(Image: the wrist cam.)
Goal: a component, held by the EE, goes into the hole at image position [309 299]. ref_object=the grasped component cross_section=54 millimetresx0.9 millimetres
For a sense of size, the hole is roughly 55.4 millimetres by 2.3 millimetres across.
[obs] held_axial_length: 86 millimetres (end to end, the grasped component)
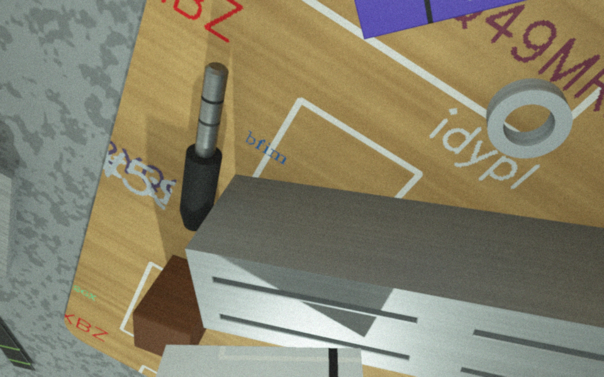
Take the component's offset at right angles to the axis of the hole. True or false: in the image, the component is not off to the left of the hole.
False
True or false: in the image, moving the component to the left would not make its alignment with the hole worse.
False
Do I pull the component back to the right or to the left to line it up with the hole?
right
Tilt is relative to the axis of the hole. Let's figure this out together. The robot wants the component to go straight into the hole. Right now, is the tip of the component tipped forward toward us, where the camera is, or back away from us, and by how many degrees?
Back away from us, 4.8 degrees.
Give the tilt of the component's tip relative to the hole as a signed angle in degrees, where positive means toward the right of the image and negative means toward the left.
-12.1°
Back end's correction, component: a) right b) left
b
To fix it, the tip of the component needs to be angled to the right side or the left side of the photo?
It needs to be angled to the right side.
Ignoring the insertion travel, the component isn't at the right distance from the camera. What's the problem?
It's too far from the camera.
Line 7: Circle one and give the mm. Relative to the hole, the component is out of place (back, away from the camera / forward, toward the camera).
Back, away from the camera, 17.1 mm
